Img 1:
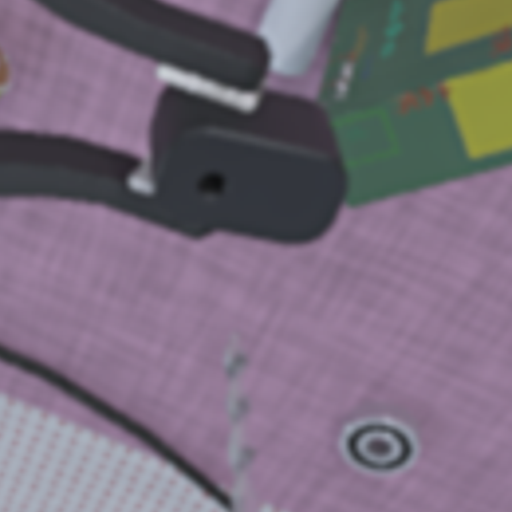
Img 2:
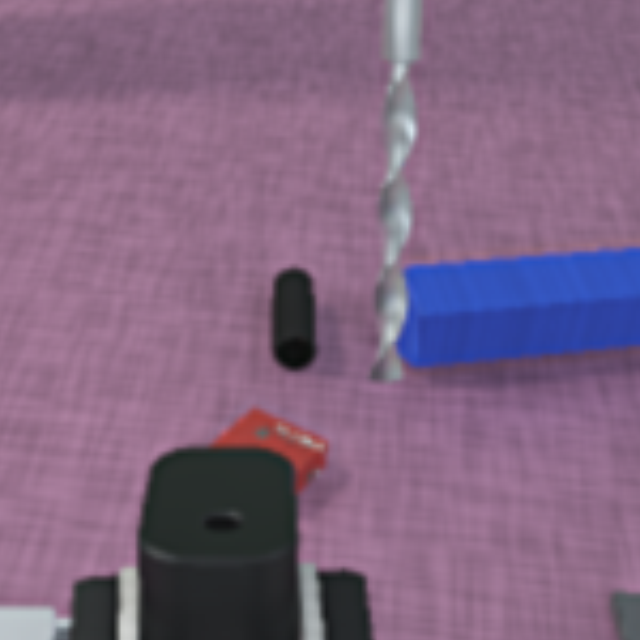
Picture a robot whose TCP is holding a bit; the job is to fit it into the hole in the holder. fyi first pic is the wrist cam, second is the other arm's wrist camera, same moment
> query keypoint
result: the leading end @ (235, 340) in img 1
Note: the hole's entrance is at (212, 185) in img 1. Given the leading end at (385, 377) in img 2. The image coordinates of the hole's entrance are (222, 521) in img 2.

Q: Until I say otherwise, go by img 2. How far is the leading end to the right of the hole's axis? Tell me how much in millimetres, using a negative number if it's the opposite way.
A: 16.3
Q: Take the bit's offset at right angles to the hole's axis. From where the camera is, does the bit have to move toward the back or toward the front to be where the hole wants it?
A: front
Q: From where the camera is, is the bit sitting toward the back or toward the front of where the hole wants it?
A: back
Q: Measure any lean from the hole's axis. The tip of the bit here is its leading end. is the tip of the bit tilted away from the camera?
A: yes
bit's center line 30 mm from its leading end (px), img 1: (245, 492)
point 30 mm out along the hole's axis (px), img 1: (232, 320)
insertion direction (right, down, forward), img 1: [-0.10, -0.68, 0.73]
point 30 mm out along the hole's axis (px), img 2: (219, 231)
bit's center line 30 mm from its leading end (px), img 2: (399, 83)
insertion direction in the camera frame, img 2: [0.01, 0.93, 0.36]
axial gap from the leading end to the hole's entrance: 12.7 mm
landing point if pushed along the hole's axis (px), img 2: (381, 490)
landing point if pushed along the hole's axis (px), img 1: (227, 286)
